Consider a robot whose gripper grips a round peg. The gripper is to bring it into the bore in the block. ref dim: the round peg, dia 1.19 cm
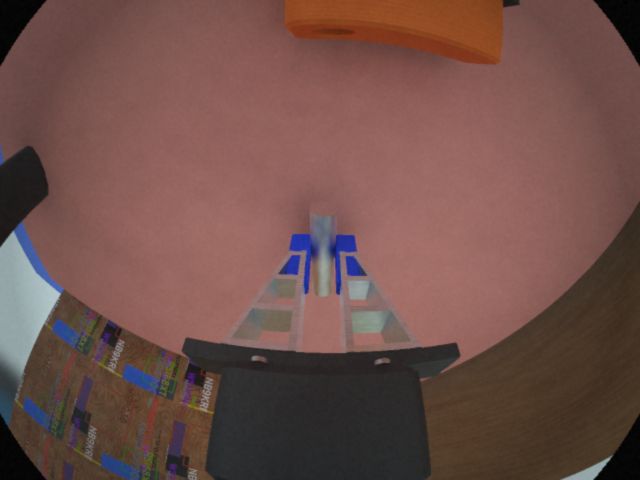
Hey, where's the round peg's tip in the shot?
x=323, y=208
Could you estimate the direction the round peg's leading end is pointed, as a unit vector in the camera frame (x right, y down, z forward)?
[0.00, -0.76, -0.65]
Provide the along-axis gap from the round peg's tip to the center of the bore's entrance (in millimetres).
67.7 mm
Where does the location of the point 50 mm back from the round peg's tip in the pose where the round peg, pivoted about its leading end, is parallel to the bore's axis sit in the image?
x=322, y=283
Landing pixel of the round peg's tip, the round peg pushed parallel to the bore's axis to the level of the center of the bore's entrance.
x=325, y=34
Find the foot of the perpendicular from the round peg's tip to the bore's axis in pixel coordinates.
x=330, y=213
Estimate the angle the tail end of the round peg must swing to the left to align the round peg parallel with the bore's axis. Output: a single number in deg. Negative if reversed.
0
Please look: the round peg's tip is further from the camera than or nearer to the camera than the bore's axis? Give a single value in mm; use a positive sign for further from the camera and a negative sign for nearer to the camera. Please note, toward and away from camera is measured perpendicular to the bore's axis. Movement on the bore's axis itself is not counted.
3.6
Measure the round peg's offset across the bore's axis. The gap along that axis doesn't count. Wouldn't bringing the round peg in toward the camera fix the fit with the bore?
Yes
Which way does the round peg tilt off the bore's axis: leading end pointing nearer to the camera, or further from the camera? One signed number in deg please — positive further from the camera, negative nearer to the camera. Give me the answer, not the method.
0
